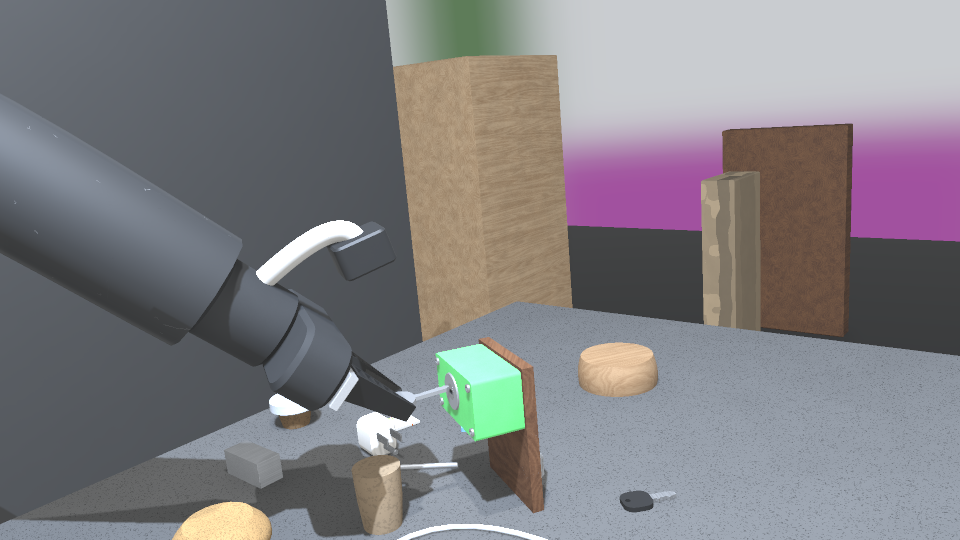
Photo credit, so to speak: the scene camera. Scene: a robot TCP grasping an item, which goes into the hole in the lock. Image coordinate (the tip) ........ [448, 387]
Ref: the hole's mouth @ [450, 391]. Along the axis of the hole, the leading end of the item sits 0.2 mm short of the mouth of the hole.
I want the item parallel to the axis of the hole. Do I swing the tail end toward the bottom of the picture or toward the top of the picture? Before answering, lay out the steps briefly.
Tip at [448, 387]
30 mm back along its center line: [409, 398]
If it were straight, that would be at [409, 396]
The difference has a component of 2.4 px toward the bottom of the picture
At about 1.41 px/mm, that's 2.4 / 1.41 = 1.7 mm
Its tail end leans asin(1.7 / 30) = 3° that way, so its tip points toward the top of the picture
Answer: Up

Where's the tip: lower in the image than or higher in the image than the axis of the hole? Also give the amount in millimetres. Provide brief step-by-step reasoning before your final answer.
Tip at [448, 387], hole at [450, 391]
Gap along the axis ≈ 0.2 mm
Pushed straight in, it lands at [449, 387]
Its miss has a component of 4.4 px toward the top of the picture
Scale that way ≈ 1.39 px/mm
Offset = 4.4 / 1.39 = 3.2 mm
Answer: Higher, 3.2 mm
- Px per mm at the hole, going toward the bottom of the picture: 1.4
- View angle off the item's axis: 76°
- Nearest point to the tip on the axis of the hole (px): [450, 391]
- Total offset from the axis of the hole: 3.7 mm
